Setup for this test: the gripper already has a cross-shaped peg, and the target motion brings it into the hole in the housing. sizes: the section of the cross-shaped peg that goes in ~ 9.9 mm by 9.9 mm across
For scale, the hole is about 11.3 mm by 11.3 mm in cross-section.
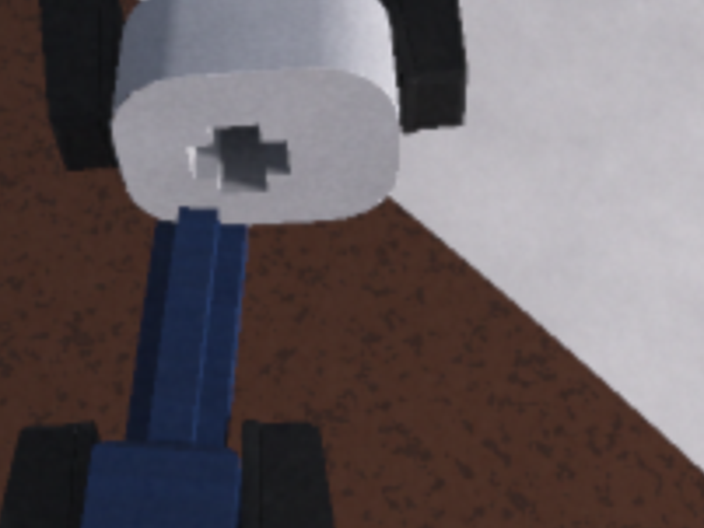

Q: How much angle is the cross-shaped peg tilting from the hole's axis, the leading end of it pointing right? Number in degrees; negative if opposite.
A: 4
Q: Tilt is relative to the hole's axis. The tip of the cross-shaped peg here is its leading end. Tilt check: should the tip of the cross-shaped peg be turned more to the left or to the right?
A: left
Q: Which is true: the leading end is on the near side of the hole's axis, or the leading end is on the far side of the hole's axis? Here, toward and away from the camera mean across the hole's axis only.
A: far side
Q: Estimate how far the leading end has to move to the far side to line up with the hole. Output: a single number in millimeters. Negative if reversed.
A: -2
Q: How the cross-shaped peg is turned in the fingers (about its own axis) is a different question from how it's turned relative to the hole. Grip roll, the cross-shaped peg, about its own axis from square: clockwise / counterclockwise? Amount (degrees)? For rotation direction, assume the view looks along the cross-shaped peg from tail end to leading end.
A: 1° counterclockwise
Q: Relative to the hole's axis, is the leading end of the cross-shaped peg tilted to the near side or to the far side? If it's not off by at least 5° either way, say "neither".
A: near side
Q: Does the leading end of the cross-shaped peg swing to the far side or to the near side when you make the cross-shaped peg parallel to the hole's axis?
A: far side
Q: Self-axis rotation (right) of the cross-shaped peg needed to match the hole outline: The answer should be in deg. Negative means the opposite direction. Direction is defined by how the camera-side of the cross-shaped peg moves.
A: -4
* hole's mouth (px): [239, 160]
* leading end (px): [202, 232]
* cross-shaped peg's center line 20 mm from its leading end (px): [182, 396]
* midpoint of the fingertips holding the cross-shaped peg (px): [172, 440]
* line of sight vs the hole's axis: 47°
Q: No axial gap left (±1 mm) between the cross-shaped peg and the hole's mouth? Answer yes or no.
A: no
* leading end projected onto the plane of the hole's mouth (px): [205, 171]
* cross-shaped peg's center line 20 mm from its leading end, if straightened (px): [196, 387]
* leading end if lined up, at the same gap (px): [238, 222]
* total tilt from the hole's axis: 8°
